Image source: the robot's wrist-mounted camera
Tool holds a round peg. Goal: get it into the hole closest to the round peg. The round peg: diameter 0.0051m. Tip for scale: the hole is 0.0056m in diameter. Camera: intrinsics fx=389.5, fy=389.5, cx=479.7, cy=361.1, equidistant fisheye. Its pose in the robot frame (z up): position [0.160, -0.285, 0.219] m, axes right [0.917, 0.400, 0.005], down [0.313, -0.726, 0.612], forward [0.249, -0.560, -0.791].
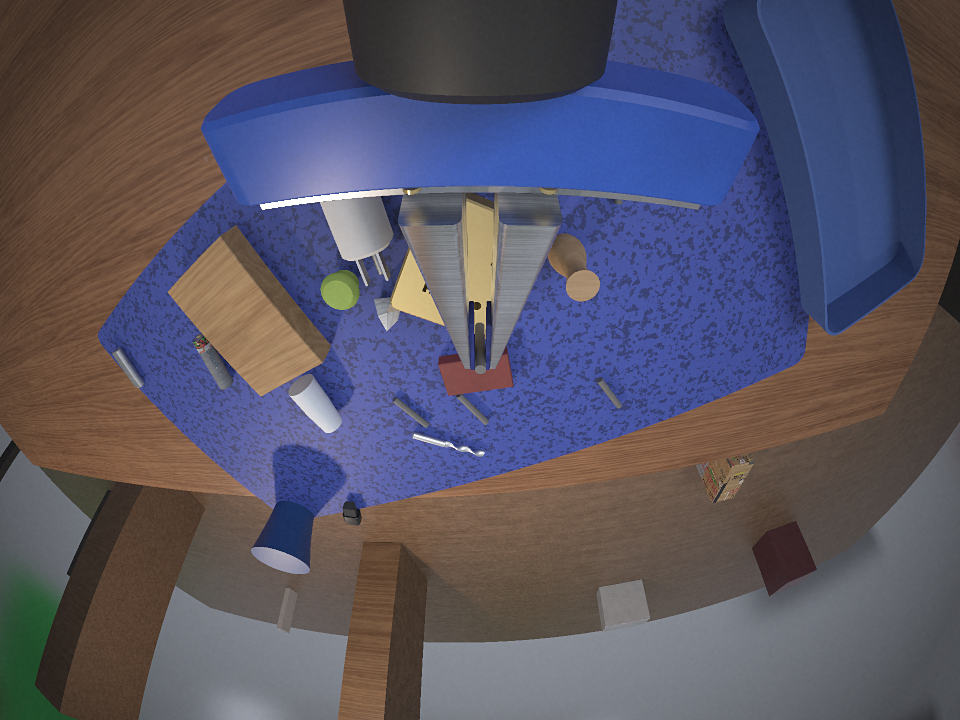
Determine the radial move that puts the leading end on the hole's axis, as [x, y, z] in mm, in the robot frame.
[-0.8, -2.6, 0.0]

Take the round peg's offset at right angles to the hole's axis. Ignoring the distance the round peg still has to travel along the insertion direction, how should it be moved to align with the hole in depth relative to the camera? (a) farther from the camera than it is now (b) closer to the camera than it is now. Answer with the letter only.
a

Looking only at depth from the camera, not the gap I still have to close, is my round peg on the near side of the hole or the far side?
It's on the near side.

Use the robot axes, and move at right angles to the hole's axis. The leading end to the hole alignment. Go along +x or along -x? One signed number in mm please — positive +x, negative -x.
-0.8

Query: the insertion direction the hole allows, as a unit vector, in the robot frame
[0.00, 0.00, -1.00]

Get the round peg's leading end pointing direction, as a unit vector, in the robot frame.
[0.00, -0.01, -1.00]
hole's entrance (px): (476, 306)
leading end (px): (479, 326)
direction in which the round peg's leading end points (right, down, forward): [-0.01, -0.61, 0.79]
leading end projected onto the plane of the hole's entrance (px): (479, 303)
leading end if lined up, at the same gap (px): (476, 329)
